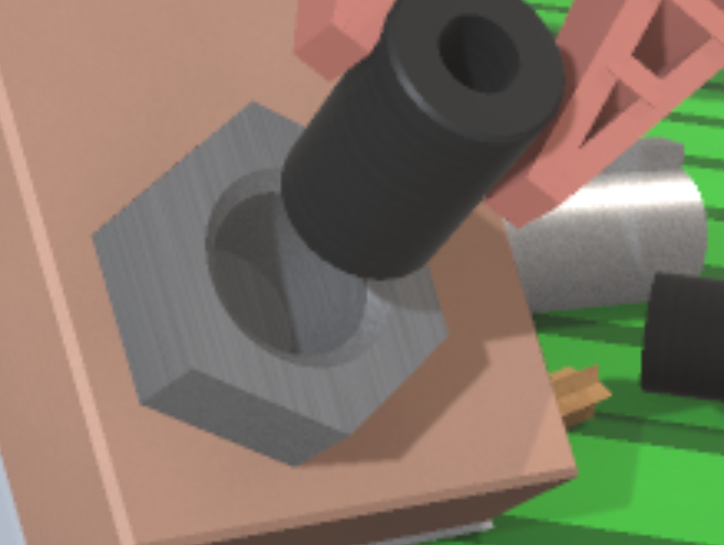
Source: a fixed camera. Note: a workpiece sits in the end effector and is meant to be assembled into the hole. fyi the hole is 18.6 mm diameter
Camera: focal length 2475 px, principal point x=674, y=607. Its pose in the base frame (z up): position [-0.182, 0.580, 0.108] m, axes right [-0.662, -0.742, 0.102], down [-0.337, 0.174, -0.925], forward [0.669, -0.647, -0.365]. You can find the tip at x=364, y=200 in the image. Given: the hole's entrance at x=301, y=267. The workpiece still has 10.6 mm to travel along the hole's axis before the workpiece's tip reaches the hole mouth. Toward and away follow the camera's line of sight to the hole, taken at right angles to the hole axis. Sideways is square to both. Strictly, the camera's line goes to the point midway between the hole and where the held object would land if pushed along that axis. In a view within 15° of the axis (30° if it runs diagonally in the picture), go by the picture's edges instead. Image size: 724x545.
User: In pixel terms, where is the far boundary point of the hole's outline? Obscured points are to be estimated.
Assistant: x=356, y=227
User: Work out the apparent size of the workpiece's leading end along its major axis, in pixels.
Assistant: 178
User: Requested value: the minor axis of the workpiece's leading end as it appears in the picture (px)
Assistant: 142
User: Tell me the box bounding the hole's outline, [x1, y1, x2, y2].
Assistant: [223, 185, 376, 349]
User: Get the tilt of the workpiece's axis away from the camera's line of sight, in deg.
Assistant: 36
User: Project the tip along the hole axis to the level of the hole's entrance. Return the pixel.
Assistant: x=314, y=236
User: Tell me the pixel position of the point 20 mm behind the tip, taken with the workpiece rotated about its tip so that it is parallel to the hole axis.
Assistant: x=468, y=126
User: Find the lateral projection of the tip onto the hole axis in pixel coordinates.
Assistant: x=351, y=232
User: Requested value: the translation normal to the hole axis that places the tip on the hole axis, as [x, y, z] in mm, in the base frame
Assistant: [-1.9, 2.8, -2.7]
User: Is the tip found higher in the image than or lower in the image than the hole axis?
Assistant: higher
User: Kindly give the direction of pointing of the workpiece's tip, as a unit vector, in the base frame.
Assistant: [0.75, -0.13, -0.65]
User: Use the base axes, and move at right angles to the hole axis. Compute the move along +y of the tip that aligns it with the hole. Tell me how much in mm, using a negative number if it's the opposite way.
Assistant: 3
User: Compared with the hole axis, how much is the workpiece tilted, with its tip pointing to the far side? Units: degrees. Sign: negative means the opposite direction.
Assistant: 4
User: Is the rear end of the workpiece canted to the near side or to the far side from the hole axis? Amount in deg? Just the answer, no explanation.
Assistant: 4 degrees to the near side
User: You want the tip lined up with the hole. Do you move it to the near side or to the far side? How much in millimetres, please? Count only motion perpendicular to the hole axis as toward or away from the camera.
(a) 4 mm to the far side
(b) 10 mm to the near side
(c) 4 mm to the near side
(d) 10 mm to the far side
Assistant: c
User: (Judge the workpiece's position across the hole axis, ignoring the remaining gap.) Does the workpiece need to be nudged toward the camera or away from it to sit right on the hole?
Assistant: Toward it
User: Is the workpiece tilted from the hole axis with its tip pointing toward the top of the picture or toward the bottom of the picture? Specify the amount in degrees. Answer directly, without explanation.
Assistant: 9 degrees down
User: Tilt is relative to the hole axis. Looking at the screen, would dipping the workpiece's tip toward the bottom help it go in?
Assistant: No
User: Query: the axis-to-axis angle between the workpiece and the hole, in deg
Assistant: 10
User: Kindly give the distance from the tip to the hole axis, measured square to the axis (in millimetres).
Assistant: 4
